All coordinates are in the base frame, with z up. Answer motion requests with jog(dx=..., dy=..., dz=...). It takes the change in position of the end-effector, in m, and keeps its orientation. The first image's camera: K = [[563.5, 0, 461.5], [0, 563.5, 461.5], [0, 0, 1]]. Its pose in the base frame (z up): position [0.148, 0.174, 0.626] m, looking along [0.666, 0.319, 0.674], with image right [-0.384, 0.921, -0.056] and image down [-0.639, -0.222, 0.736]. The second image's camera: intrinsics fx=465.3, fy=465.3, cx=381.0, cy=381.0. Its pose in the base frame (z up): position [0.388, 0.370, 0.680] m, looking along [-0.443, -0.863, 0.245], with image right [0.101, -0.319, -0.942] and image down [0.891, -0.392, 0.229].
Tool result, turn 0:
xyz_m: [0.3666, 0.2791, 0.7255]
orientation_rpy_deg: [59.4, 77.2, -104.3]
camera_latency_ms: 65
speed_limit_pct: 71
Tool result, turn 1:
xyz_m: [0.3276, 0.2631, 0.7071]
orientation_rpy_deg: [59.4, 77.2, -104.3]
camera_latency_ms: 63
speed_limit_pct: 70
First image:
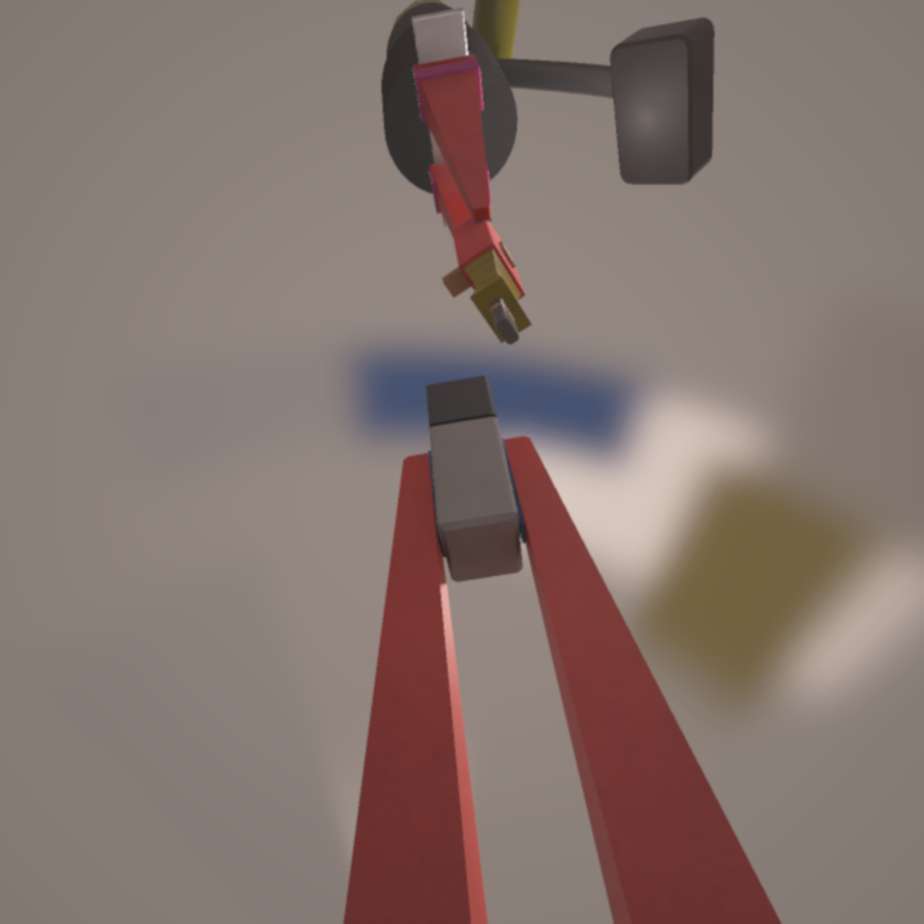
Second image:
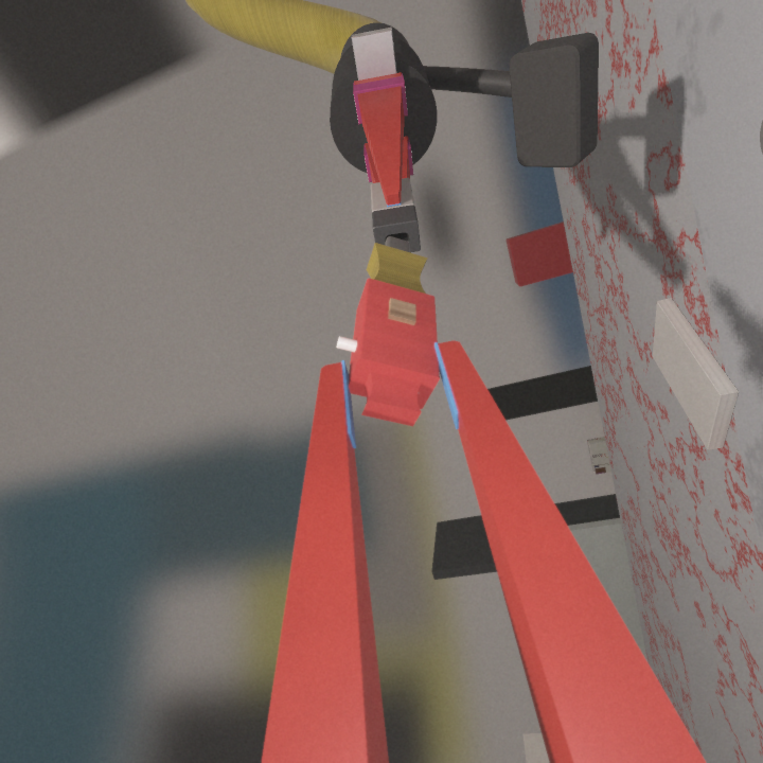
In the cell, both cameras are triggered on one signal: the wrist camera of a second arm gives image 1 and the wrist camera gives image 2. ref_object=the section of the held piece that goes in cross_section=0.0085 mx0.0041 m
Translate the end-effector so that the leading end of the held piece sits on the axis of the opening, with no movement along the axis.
jog(dx=0.0047, dy=-0.0150, dz=0.0031)
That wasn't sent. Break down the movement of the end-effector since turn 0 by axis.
[-0.0390, -0.0160, -0.0184]
